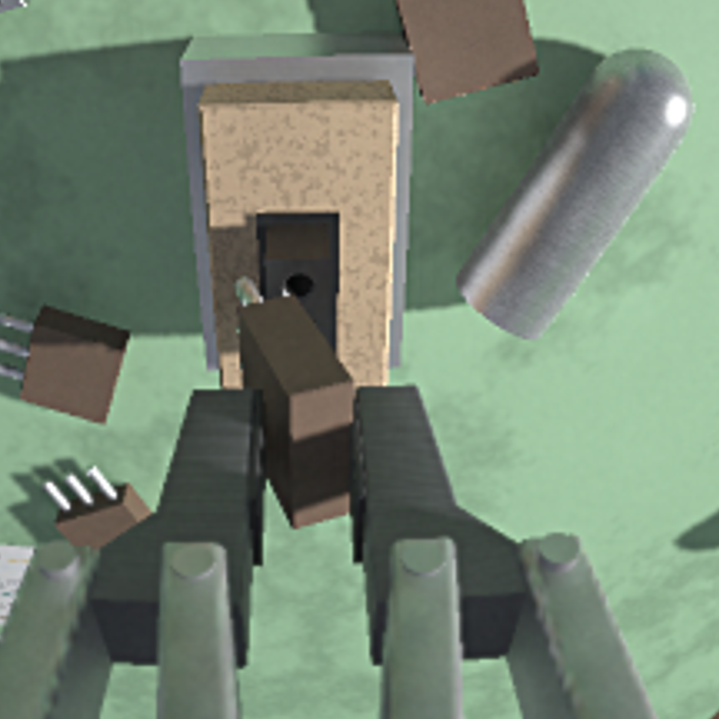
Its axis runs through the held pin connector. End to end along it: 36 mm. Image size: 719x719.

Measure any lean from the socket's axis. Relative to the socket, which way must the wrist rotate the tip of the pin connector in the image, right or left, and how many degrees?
Right, 19.8 degrees
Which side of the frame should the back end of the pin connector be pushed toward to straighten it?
Left
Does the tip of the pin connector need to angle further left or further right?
Further right
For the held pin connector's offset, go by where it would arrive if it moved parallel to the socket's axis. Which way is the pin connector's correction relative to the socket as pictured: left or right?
Right
